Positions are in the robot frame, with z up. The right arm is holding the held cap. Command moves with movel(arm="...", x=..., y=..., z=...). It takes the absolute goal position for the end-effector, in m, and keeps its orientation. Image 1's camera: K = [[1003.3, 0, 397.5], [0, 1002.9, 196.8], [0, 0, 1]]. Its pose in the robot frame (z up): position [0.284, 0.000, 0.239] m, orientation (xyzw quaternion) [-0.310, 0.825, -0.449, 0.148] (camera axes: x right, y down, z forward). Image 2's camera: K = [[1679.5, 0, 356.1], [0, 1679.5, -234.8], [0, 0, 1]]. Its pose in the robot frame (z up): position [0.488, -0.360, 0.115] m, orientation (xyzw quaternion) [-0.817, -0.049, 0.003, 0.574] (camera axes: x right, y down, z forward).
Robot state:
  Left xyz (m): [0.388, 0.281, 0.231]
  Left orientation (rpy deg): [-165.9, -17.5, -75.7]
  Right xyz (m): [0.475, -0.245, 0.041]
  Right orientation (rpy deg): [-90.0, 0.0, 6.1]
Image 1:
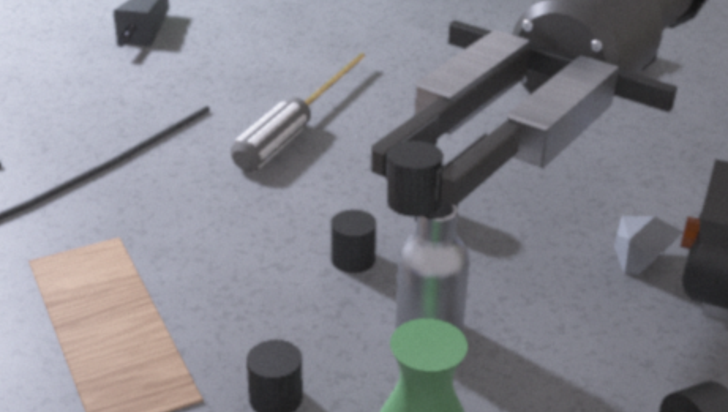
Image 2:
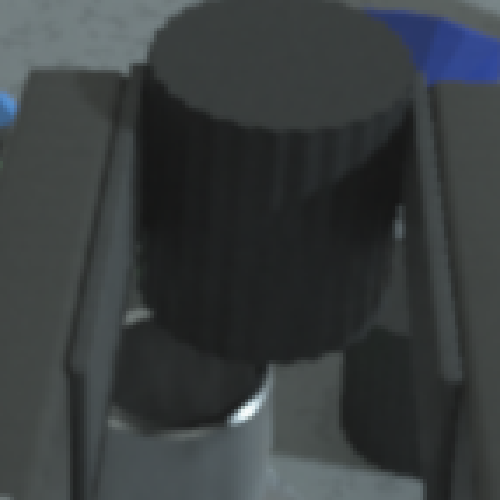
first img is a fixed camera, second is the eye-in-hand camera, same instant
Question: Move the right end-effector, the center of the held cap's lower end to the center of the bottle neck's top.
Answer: movel(arm="right", x=0.469, y=-0.252, z=0.038)
